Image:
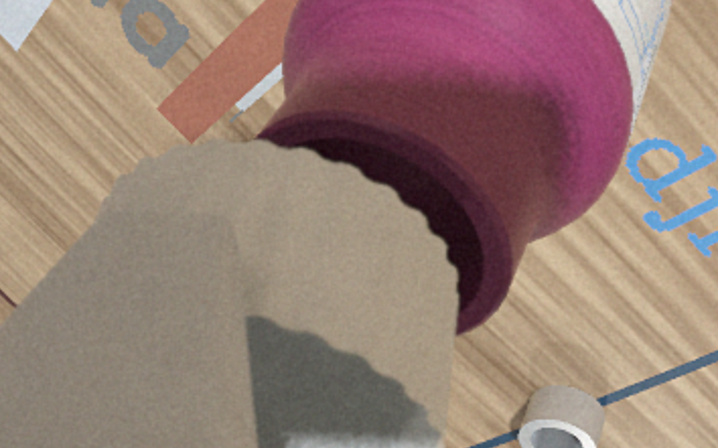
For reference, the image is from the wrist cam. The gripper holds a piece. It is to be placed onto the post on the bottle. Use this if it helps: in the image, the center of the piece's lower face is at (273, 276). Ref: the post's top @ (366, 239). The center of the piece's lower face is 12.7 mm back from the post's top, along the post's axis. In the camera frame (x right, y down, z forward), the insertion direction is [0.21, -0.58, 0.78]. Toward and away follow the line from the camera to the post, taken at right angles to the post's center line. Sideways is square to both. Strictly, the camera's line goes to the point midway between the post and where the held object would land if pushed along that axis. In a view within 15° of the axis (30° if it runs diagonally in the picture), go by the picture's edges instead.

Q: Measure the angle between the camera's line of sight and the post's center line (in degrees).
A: 48 degrees
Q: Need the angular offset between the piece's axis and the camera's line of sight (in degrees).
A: 53 degrees
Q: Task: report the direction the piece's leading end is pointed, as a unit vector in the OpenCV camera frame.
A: [-0.01, -0.69, 0.72]
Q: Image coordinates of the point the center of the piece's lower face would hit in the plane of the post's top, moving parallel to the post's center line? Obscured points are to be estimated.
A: (317, 209)
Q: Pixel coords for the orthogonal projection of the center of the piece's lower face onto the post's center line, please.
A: (326, 309)
